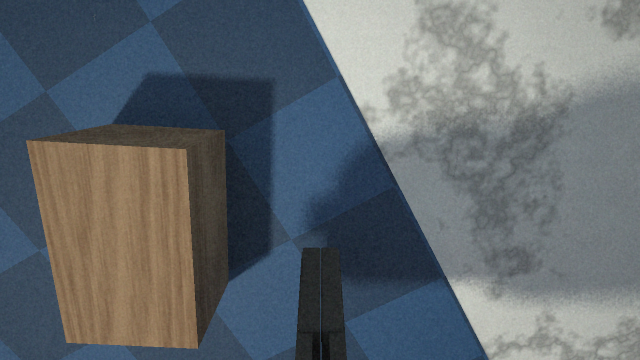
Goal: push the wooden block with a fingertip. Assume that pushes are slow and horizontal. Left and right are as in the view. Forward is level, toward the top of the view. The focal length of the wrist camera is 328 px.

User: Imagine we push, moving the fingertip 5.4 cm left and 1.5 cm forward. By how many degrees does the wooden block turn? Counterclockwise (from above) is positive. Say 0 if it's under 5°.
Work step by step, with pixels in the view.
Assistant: The push goes from (320, 266) to (177, 232).
In the view, it goes mostly left.
The center of mass is at (151, 228). Projected to the push's height, it's at (154, 225).
The push's line passes through the center of mass.
Pushing left, through the center of mass, slides it with almost no turn.
Answer: 0
